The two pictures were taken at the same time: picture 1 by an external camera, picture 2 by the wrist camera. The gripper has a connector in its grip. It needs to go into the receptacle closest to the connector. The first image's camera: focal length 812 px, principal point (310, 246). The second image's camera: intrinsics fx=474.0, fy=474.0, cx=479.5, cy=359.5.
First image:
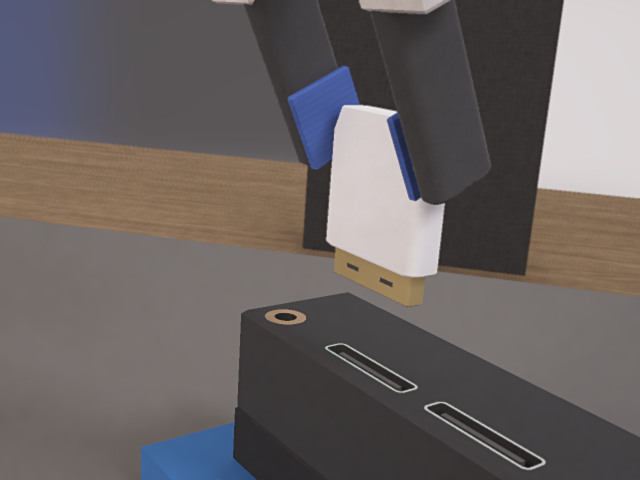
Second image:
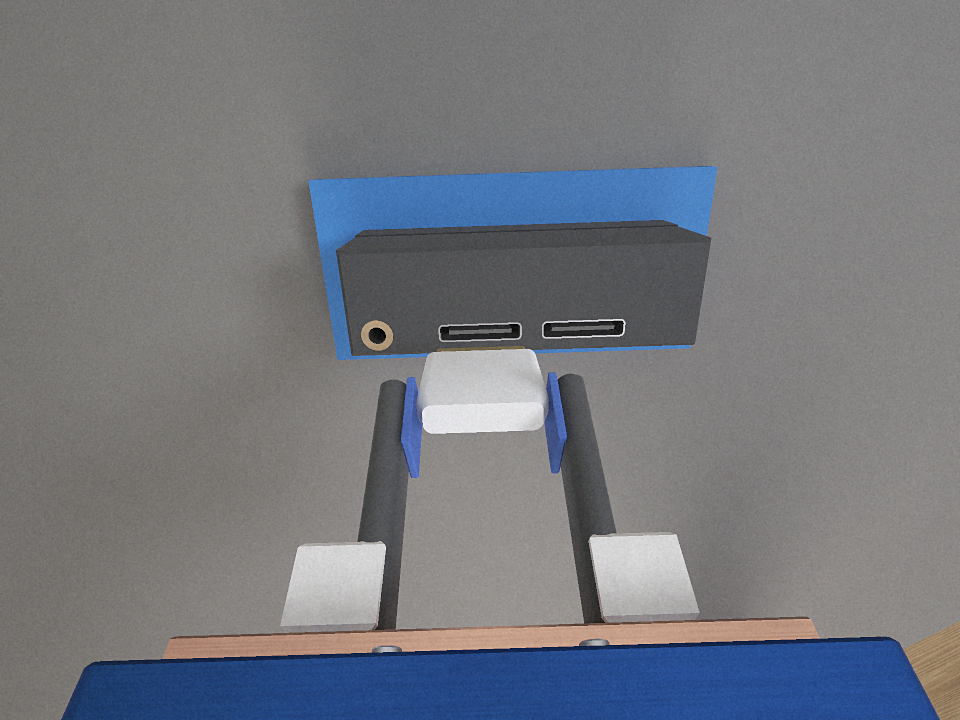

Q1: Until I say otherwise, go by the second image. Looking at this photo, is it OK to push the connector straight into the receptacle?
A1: Yes. It's lined up and straight, so slide it straight in.
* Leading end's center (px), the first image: (375, 287)
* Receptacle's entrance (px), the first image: (369, 366)
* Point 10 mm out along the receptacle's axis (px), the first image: (372, 330)
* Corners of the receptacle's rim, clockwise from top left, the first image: (325, 347), (342, 343), (417, 387), (399, 392)
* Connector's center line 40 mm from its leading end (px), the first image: (390, 130)
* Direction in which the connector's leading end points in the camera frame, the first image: [-0.06, 0.96, 0.27]
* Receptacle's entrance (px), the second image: (480, 332)
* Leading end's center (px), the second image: (480, 354)
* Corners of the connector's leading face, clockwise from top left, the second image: (436, 348), (524, 345), (524, 359), (437, 362)
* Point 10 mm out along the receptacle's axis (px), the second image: (480, 341)
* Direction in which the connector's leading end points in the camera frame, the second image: [-0.01, -0.39, 0.92]
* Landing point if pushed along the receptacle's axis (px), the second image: (480, 332)
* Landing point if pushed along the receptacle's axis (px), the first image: (368, 366)
